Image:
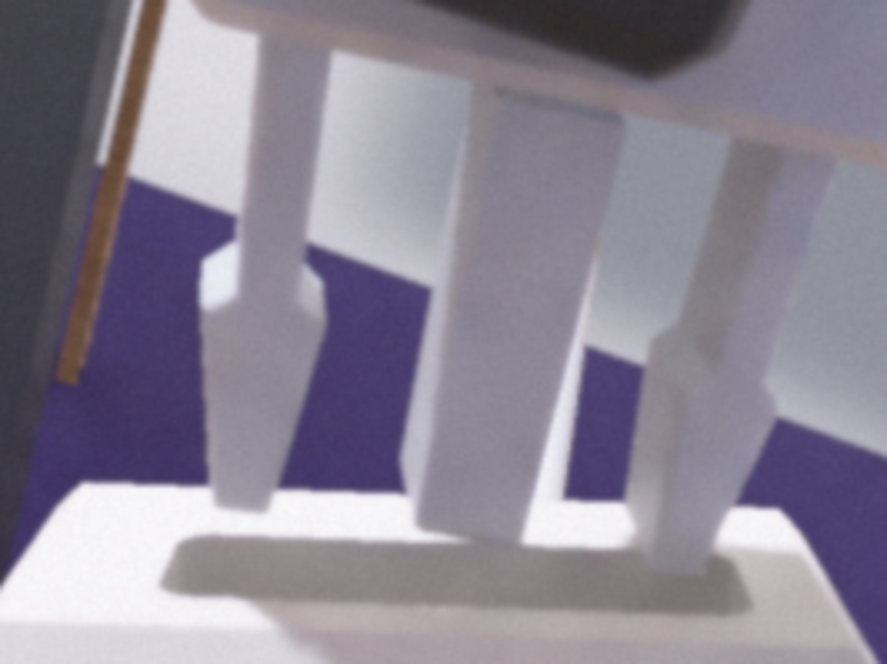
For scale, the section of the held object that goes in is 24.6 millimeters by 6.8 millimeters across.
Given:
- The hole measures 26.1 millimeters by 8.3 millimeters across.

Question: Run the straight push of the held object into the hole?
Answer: No. Swing the held object's rear end 10° left and 6° to the far side, pivoting on its leading end. Roll it 7° clockwise, as seen from its rear end. Move the held object 2 mm to the near side. Then guide it straight in.
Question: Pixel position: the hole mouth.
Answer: [457, 572]
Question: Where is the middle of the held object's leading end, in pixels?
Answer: [458, 509]
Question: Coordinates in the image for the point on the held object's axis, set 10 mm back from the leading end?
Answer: [506, 289]
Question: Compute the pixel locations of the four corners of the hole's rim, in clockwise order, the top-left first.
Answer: [180, 531], [730, 551], [760, 617], [150, 596]
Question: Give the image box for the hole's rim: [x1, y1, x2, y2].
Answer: [150, 531, 760, 617]
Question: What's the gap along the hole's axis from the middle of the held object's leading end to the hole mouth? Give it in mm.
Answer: 2 mm
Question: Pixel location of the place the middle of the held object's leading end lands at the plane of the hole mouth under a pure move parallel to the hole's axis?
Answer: [456, 556]
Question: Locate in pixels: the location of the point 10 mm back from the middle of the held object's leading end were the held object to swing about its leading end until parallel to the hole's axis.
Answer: [466, 277]
